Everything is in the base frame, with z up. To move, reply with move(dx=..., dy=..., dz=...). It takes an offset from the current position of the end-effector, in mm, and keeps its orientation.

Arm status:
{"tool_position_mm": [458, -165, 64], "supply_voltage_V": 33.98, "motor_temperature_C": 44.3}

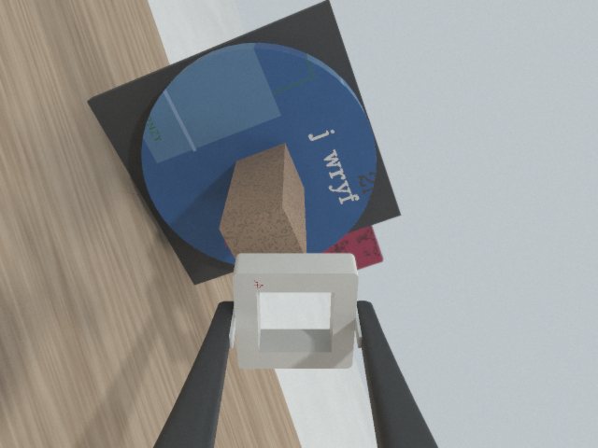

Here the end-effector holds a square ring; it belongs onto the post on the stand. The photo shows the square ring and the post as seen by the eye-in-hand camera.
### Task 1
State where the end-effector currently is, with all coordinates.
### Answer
[458, -165, 64]
